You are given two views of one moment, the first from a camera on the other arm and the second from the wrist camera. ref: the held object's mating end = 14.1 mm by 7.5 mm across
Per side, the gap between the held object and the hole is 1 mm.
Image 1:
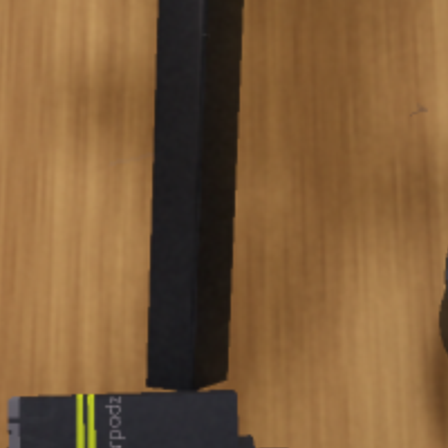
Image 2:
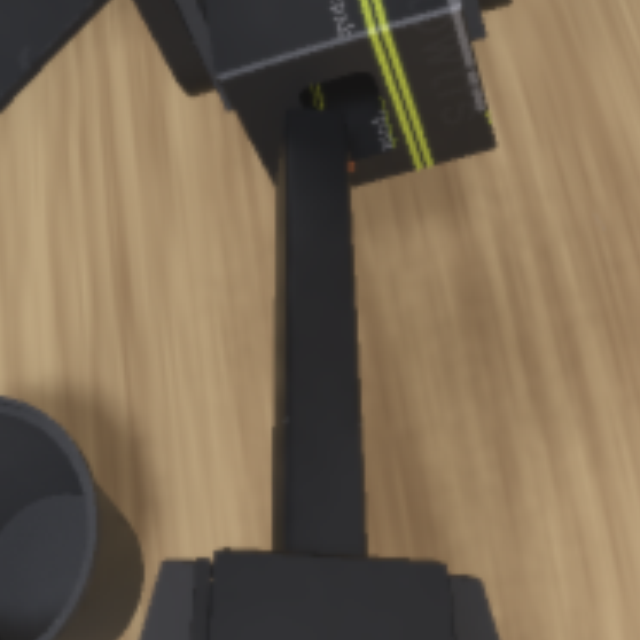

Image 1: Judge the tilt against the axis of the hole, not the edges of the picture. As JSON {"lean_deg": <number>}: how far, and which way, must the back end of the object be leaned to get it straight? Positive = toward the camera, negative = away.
{"lean_deg": -12}
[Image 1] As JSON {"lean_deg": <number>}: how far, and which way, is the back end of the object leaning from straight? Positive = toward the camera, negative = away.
{"lean_deg": 12}
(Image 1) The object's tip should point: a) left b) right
b
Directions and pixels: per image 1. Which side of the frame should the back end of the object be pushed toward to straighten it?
Left
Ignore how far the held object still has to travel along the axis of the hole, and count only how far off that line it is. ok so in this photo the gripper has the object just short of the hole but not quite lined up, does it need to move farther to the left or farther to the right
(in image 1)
farther to the left
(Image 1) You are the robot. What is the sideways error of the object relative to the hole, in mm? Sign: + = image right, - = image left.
+6.2 mm
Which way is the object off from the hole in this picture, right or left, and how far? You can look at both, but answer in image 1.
Right, 6.2 mm
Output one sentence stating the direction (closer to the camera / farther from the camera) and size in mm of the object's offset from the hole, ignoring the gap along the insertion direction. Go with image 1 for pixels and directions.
The object is 1.8 mm farther from the camera.
